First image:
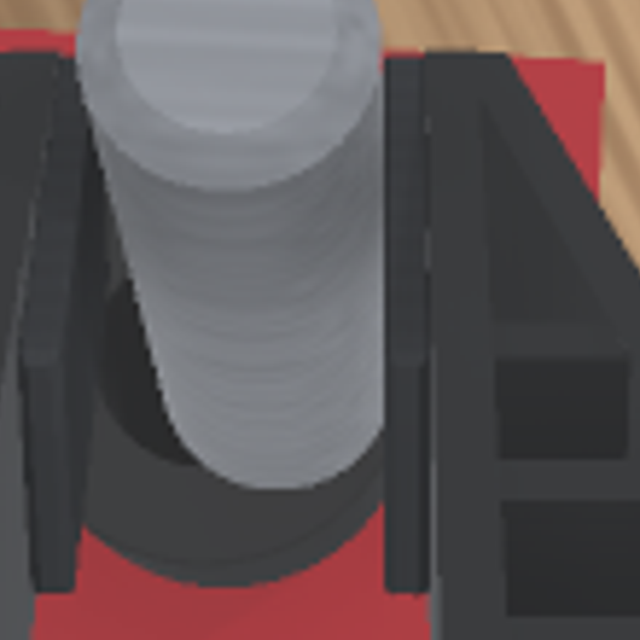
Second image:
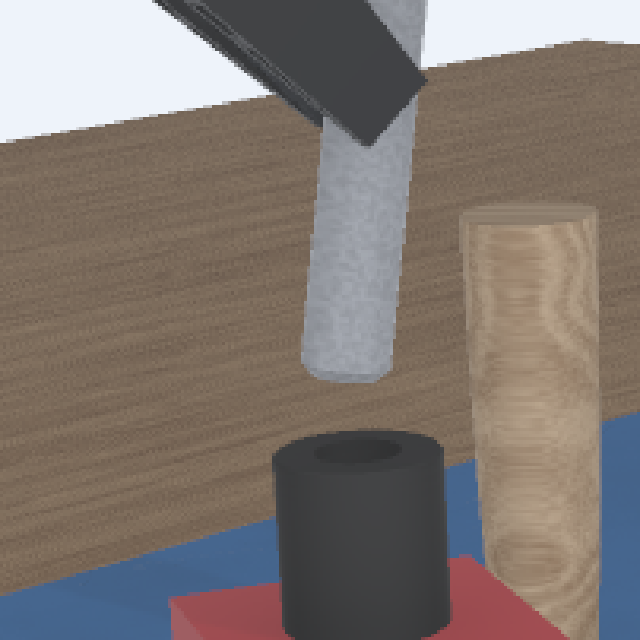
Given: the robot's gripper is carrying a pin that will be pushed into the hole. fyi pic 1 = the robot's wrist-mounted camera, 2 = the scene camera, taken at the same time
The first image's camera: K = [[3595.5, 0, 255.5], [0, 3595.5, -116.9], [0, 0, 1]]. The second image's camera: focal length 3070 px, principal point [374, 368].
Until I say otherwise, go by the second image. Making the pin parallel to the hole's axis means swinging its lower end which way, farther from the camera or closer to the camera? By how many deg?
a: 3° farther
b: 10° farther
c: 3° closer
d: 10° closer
a
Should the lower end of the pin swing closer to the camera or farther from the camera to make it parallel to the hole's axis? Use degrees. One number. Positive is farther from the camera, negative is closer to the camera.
3
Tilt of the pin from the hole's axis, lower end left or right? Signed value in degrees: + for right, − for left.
-9
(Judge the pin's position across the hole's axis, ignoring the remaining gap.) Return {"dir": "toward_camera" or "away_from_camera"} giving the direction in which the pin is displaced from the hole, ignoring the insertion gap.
{"dir": "toward_camera"}
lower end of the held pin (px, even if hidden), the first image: [279, 384]
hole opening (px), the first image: [205, 354]
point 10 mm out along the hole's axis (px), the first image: [196, 335]
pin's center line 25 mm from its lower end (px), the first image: [261, 262]
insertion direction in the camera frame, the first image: [0.04, 0.24, 0.97]
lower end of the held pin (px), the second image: [344, 377]
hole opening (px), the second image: [357, 451]
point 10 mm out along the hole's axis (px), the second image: [354, 389]
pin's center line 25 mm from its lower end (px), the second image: [360, 217]
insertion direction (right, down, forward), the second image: [0.05, 0.97, 0.23]
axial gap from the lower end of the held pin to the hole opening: 13.4 mm
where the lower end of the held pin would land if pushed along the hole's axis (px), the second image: [349, 461]
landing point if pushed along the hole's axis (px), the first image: [286, 406]
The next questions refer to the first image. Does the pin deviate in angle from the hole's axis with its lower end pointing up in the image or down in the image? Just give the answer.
down
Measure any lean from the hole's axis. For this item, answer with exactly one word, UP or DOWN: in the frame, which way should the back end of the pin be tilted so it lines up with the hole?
DOWN
